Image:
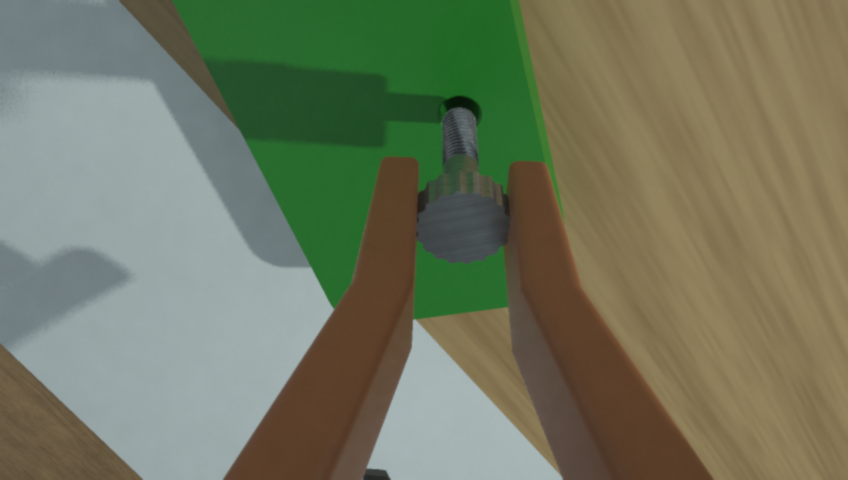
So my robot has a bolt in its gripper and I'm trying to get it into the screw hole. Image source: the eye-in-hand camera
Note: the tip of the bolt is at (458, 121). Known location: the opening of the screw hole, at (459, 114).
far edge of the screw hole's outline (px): (458, 130)
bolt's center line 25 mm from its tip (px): (462, 213)
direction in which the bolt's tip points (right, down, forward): [0.01, -0.67, 0.74]
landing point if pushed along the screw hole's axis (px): (459, 111)
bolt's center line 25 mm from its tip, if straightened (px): (451, 212)
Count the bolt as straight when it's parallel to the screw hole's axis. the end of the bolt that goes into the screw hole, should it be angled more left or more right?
right
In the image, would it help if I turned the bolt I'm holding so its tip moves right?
Yes
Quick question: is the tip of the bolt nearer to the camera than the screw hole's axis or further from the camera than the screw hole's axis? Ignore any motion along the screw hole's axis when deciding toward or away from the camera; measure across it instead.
nearer
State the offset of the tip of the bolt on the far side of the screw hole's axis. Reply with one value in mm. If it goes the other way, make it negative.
-0.7
